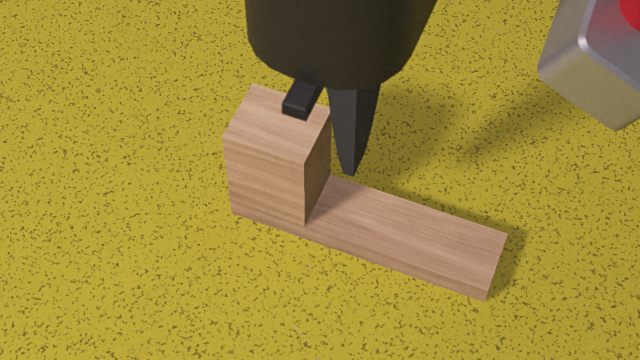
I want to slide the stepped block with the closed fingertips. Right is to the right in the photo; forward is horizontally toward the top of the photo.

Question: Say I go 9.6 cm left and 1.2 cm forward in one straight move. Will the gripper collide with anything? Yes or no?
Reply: Yes
